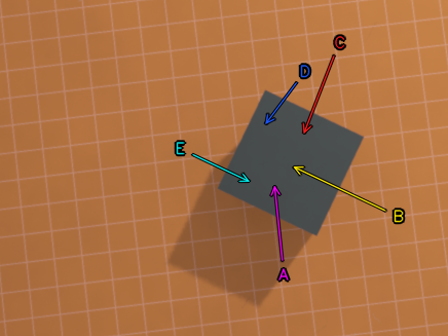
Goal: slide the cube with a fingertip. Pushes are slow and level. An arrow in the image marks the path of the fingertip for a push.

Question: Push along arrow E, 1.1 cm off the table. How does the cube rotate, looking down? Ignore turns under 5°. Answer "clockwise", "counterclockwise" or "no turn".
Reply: counterclockwise
